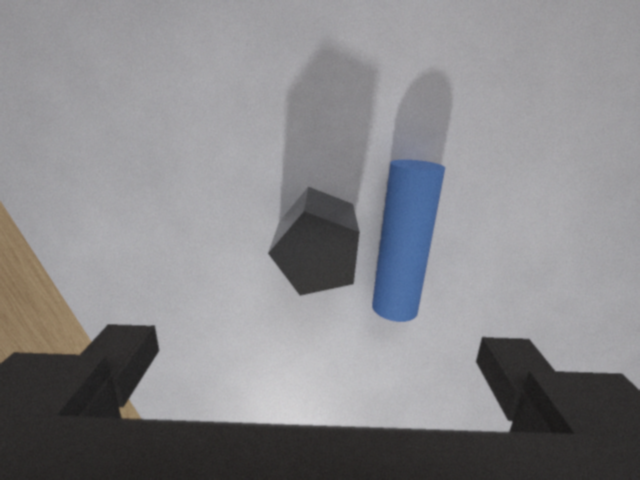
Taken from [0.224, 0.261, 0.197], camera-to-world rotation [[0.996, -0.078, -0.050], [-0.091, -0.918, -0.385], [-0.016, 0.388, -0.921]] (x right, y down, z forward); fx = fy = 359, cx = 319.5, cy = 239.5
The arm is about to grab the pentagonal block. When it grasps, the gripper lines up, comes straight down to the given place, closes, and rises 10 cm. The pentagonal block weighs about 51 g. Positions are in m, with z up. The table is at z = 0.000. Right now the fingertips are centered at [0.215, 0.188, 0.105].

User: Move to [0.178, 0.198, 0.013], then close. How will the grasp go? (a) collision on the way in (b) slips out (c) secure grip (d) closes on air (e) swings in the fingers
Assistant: a

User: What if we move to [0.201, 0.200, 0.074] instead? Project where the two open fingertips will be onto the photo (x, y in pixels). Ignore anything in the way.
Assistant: [149, 262] and [411, 271]

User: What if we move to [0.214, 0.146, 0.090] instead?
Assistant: [198, 398] and [451, 407]

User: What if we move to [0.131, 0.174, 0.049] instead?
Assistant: [45, 297] and [253, 304]

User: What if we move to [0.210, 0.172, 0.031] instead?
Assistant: [217, 273] and [409, 279]

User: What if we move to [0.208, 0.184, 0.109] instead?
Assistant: [132, 356] and [458, 368]

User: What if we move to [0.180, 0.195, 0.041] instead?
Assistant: [139, 244] and [351, 251]

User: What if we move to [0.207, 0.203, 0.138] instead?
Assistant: [40, 379] and [504, 395]
